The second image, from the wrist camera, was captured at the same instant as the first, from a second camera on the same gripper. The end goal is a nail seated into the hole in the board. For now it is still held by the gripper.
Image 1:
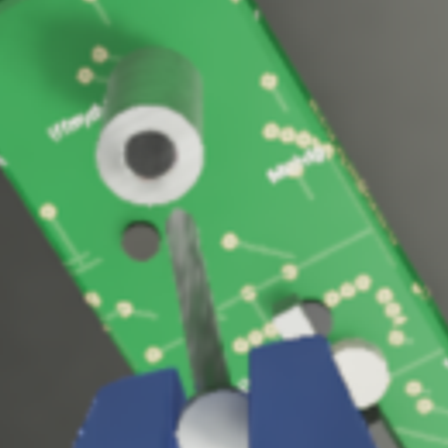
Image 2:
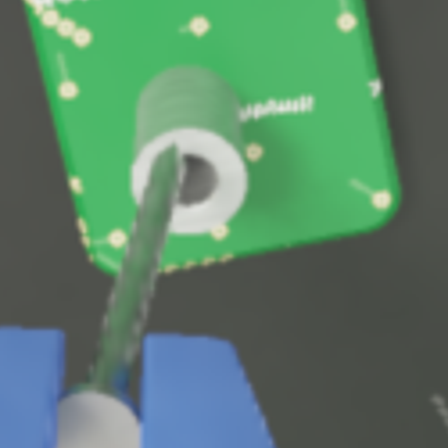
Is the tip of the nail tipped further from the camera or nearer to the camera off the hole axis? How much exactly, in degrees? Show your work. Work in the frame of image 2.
If it were straight, the nail would be seen about 22° from end-on
It's seen about 26° from end-on
Its tail end leans 26 - 22 = 4° further from the camera, so its tip points nearer to the camera
Final answer: 4° nearer
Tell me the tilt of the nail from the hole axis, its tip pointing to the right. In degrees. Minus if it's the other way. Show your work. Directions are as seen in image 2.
Tip at [174, 143]
30 mm back along its center line: [114, 356]
If it were straight, that would be at [172, 336]
The difference has a component of 58.2 px to the left
At about 16.99 px/mm, that's 58.2 / 16.99 = 3.4 mm
Its tail end leans asin(3.4 / 30) = 7° that way, so its tip points to the right
Final answer: 7
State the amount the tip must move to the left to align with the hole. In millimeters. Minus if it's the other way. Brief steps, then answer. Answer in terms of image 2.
Tip at [174, 143], hole at [189, 182]
Gap along the axis ≈ 2.5 mm
Pushed straight in, it lands at [174, 131]
Its miss has a component of 14.5 px to the left
Scale that way ≈ 13.37 px/mm
Offset = 14.5 / 13.37 = 1.1 mm
Final answer: -1.1
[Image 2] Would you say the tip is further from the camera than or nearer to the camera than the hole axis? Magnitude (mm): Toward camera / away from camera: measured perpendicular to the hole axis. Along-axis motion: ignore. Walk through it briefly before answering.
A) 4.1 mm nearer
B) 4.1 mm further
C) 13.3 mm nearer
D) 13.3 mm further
Image 2: tip at [174, 143], hole at [189, 182]
Image 1: tip at [177, 209], hole at [149, 155]
Let g be the gap along the axis, d the offset away from image 2's camera, and s the offset to the right in image 2
s ≈ -1.1 mm
In image 2 it looks -2.8 mm out along the axis: 0.39 g + 0.92 d + 0.01 s = -2.8
In image 1 it looks 4.1 mm out along the axis: 0.4 g - 0.84 d + 0.36 s = 4.1
Solving: g = 2.6 mm, d = -4.1 mm
Final answer: A
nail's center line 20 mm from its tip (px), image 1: [197, 310]
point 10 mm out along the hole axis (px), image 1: [144, 208]
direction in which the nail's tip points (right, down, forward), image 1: [-0.09, -0.17, 0.98]
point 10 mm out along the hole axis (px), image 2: [189, 238]
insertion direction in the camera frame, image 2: [0.02, -0.31, 0.95]
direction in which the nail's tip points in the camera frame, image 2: [0.14, -0.35, 0.93]
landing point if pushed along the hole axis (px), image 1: [177, 196]
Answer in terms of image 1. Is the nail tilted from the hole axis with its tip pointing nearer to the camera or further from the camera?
further
